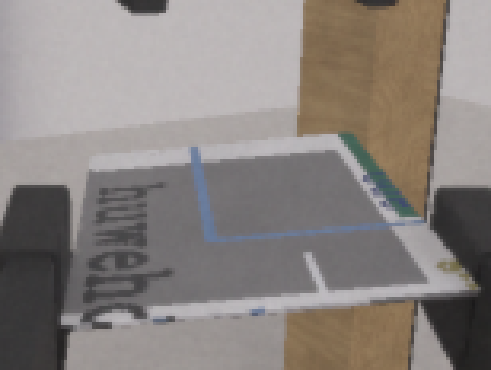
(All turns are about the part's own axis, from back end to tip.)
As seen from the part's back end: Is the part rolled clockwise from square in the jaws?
no
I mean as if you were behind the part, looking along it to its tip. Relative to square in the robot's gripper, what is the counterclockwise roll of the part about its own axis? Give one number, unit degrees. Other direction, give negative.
5.6
